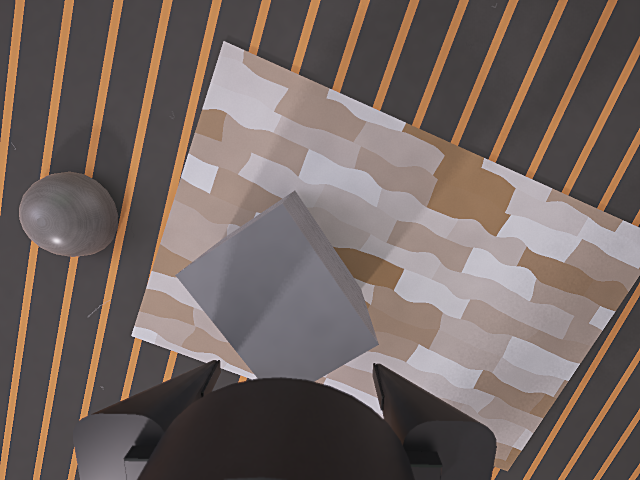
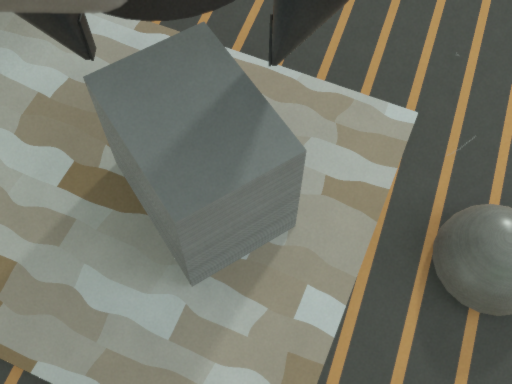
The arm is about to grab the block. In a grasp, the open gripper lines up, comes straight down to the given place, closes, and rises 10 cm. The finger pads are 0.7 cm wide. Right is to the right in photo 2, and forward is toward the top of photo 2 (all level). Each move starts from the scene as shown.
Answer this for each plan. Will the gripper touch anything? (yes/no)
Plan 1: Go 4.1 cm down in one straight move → no
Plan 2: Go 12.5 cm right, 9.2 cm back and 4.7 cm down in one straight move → yes
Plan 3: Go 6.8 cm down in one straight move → yes
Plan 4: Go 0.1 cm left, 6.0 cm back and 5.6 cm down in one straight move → yes
